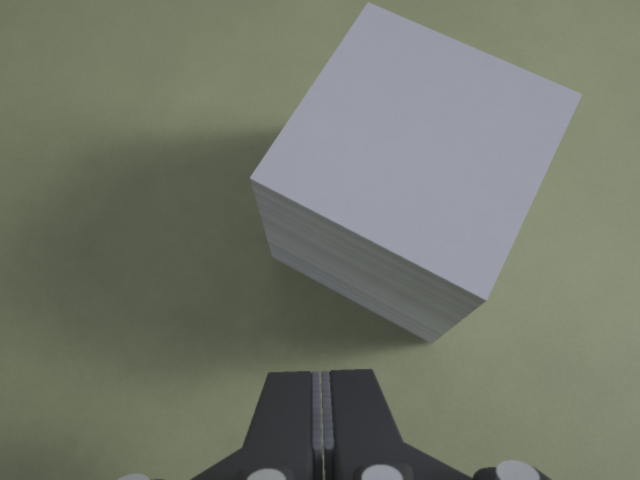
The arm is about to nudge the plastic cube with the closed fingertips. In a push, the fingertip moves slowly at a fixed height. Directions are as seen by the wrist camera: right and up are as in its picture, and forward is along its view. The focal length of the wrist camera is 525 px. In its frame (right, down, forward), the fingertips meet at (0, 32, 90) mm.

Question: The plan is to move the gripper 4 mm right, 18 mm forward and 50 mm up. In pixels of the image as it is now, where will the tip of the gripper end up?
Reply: (341, 150)

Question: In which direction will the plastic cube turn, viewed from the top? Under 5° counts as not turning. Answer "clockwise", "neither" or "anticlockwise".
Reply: clockwise

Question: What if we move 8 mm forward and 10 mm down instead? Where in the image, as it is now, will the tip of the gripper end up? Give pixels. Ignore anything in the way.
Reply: (322, 461)

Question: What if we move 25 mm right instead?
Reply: (467, 424)

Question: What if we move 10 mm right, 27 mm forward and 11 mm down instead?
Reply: (368, 433)
